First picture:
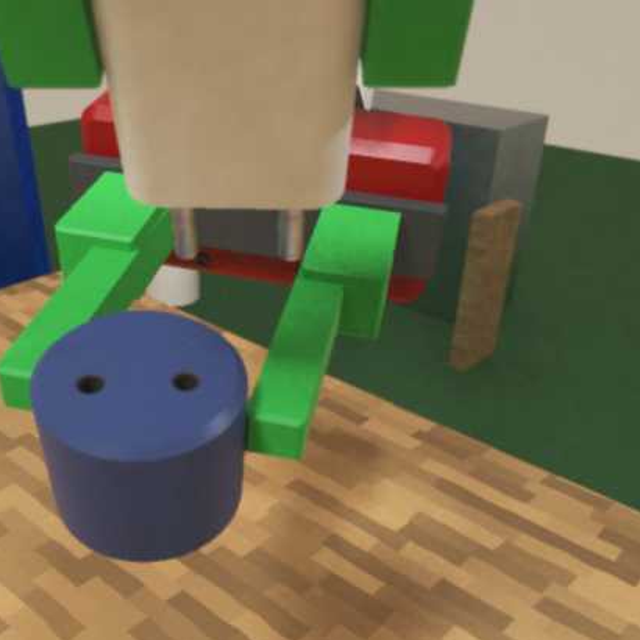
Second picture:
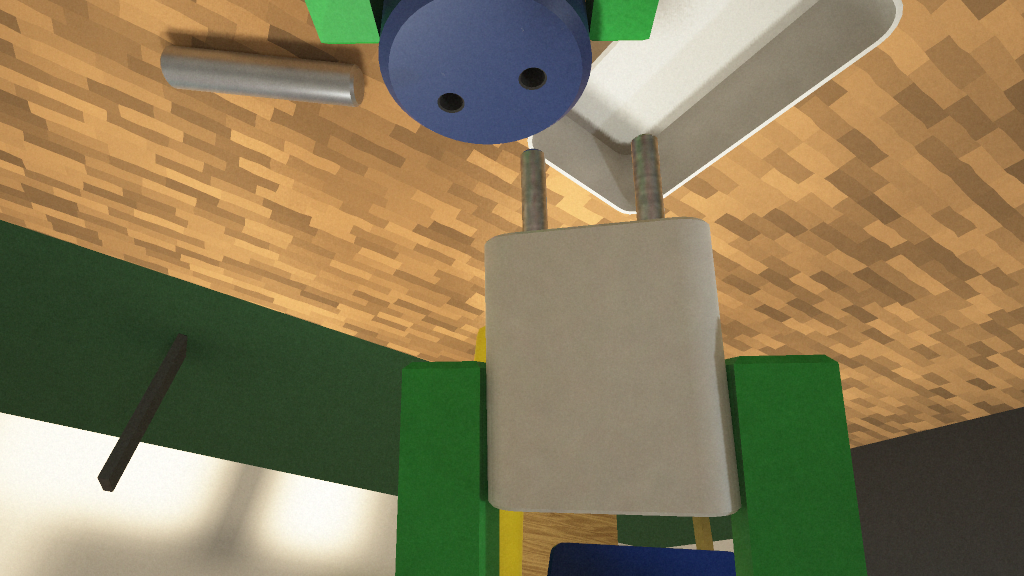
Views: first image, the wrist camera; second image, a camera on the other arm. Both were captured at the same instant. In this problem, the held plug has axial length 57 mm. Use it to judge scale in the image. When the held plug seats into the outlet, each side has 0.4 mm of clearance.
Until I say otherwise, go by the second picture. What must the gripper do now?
Swing the held plug's back end 11° nearer to the camera, pivoting on its leading end. Twist it 6° anticlockwise, as seen from its back end. Shift the held plug 18 mm to the left and 11 mm further from the camera. Then push it straight in.
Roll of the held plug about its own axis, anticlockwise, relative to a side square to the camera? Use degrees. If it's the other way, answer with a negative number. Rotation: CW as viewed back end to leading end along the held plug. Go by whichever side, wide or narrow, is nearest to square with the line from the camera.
2
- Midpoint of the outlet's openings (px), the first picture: (138, 382)
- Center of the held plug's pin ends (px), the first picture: (238, 253)
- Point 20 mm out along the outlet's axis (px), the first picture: (130, 301)
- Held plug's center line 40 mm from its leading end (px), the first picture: (231, 43)
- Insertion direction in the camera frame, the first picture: [-0.06, 0.66, 0.75]
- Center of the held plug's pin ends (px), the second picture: (586, 146)
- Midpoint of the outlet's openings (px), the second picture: (490, 91)
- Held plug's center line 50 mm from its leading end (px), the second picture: (605, 450)
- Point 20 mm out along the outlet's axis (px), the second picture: (491, 167)
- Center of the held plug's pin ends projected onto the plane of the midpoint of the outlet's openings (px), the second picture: (574, 39)
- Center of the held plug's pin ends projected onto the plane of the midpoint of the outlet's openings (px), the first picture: (234, 358)
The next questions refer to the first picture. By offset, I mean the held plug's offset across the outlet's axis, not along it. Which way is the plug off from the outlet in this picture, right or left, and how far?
Right, 20 mm
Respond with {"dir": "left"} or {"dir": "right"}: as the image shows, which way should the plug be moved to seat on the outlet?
{"dir": "left"}
